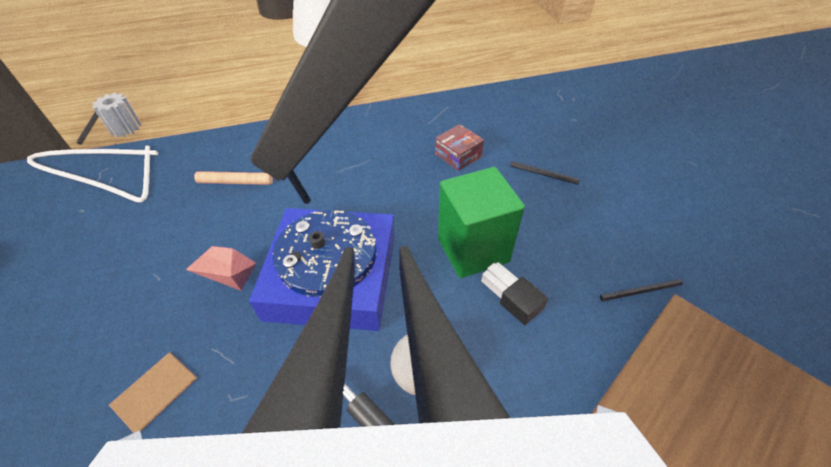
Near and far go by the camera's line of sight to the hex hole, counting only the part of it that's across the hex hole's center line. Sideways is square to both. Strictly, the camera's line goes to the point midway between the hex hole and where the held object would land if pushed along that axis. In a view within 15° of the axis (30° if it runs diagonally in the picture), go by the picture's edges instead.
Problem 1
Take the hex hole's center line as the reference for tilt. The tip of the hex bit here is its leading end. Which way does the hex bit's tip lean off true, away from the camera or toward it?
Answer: Away

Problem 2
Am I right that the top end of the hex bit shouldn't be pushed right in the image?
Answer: No

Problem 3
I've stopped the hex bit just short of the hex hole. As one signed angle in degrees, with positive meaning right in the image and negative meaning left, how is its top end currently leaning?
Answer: -8.3°
